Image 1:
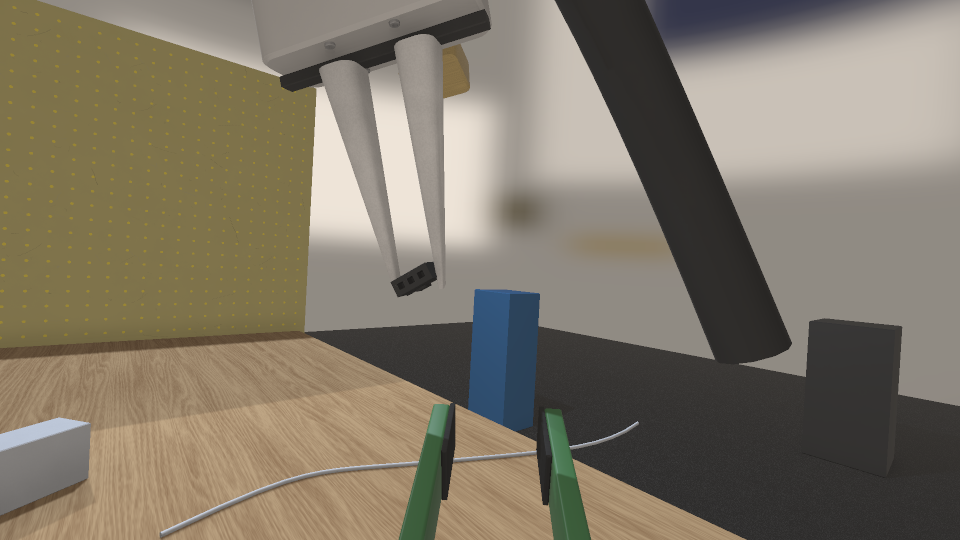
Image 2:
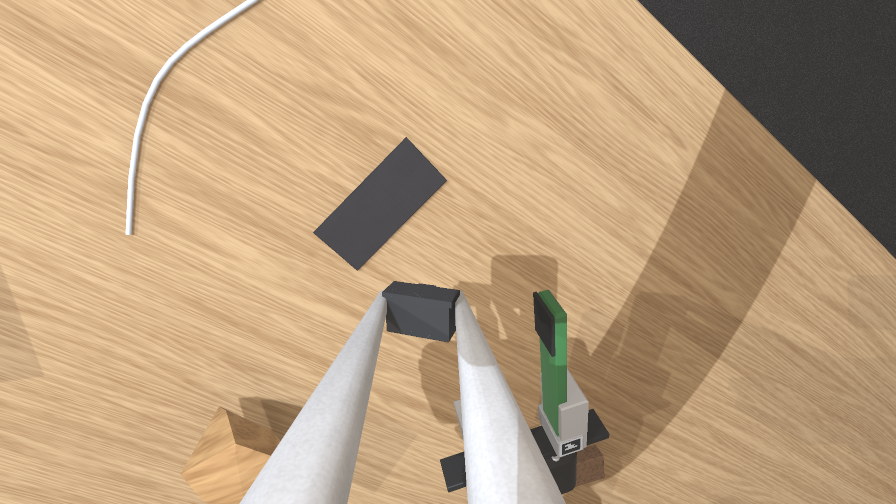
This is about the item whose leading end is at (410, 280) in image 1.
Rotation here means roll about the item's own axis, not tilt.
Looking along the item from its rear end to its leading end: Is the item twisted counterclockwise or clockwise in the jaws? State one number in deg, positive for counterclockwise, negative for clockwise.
-19
